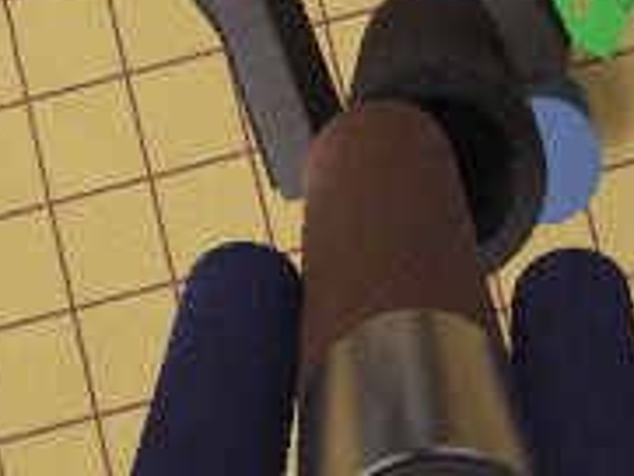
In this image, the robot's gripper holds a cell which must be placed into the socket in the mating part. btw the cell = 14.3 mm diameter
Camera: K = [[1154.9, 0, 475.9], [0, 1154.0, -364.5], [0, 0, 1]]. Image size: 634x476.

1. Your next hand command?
Tilt the cell's tail end 6° left and 5° closer to the camera, pivoting on its tip. Move the cell 5.8 mm right and 0.7 mm farther from the camera. Then guide it straight in.
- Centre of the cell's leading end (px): (379, 173)
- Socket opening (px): (439, 177)
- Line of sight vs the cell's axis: 24°
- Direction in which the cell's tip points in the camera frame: [-0.14, 0.03, 0.99]
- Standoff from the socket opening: 1.5 mm
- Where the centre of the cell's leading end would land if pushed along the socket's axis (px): (379, 167)
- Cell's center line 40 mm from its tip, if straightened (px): (351, 404)
